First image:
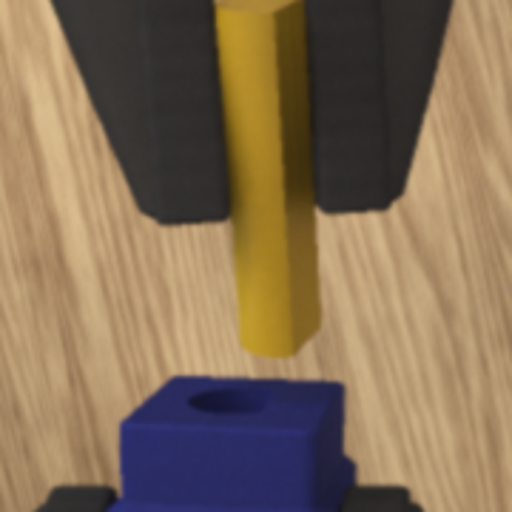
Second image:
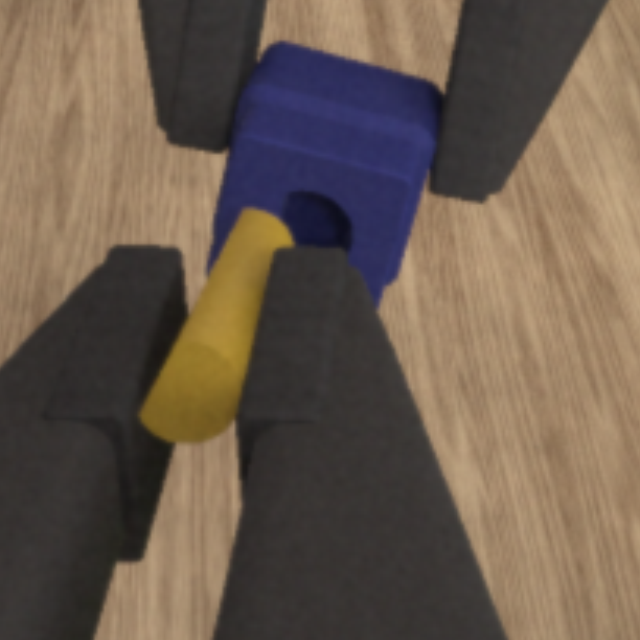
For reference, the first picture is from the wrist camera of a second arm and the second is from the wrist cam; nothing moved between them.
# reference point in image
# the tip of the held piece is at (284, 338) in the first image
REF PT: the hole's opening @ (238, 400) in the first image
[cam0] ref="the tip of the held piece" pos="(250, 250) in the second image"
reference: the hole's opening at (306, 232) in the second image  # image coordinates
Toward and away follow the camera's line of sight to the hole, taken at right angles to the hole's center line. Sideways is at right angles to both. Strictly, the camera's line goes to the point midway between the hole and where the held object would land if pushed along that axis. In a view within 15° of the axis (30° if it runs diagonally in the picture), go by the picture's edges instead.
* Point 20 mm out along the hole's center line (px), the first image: (237, 218)
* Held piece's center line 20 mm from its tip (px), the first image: (273, 161)
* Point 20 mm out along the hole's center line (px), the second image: (272, 333)
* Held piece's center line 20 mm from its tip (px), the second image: (218, 320)
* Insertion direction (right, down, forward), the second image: [0.07, -0.40, 0.91]
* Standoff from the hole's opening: 7 mm
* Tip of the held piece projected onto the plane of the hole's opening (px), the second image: (263, 216)
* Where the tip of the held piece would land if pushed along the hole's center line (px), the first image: (284, 403)
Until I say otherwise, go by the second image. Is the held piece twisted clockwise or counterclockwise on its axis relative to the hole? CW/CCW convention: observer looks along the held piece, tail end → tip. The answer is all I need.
Clockwise
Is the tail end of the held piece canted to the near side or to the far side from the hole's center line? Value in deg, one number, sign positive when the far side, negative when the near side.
-13
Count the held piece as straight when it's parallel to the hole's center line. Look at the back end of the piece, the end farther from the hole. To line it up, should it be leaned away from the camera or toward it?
Away
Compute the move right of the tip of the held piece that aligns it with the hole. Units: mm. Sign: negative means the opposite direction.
5
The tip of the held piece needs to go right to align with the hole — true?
Yes
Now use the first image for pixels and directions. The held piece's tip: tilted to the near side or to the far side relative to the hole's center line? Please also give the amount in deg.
12 deg to the far side
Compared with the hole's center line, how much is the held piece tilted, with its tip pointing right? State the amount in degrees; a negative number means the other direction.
3
